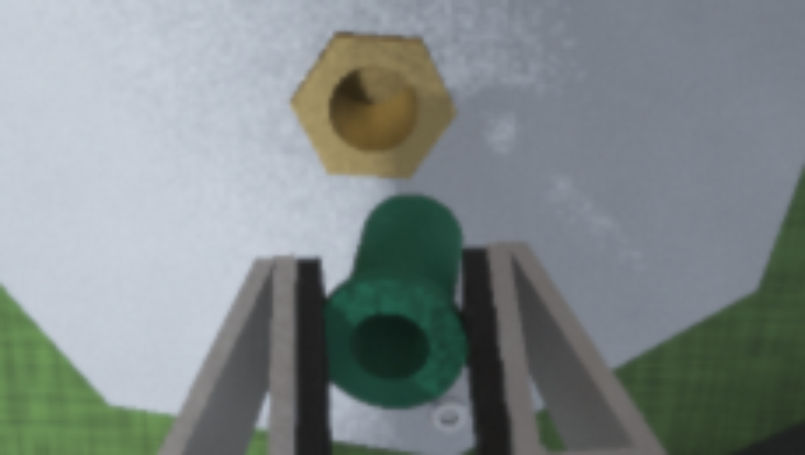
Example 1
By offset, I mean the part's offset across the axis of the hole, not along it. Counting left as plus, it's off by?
-3.3 mm
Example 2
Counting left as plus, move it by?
3.3 mm
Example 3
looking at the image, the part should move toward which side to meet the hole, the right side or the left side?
the left side
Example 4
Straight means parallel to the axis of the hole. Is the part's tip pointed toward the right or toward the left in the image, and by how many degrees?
Toward the right, 8°
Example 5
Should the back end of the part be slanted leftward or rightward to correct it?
It should be slanted rightward.
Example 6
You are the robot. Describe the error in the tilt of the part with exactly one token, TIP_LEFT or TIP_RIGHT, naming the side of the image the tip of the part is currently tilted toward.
TIP_RIGHT
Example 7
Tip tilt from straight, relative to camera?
4° toward the camera.
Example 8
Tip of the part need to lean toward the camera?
No
